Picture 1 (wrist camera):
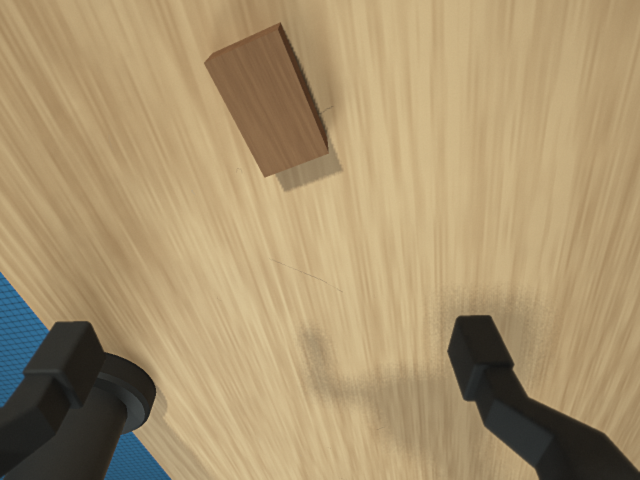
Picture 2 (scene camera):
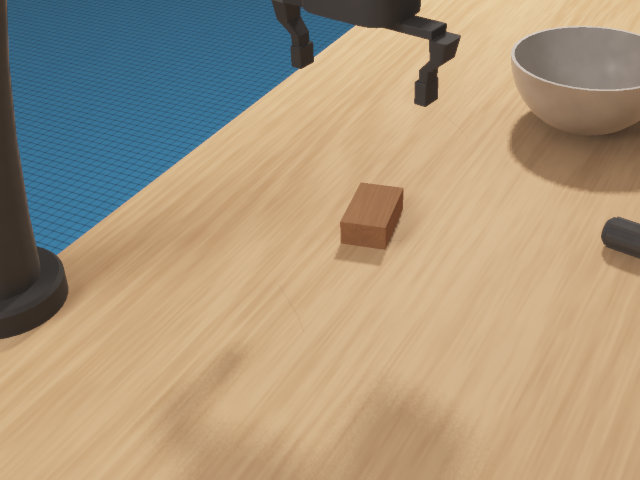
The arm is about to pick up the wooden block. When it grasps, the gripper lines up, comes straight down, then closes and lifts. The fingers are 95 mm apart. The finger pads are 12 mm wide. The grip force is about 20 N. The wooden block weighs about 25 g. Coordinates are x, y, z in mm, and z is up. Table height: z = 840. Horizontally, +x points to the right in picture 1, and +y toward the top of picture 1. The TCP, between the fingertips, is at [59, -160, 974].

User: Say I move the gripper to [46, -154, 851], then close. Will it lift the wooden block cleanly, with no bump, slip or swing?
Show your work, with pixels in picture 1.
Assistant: Open fingertips: [172, 142] and [361, 141]
Their height above the table: 11 mm
Way in: clear.
The fingers overlap it by 9 mm from their tips.
Width at the pads: 38 mm
Once gripped, the pads press on it about 5° from head-on.
Weight: about 25 g
Center of mass: [272, 104], 20 mm horizontally from the middle of where it's gripped
The pads can hold that.
Answer: Yes.

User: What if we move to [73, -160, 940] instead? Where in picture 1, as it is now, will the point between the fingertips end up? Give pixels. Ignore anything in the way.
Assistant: [326, 259]

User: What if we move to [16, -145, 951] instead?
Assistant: [133, 246]
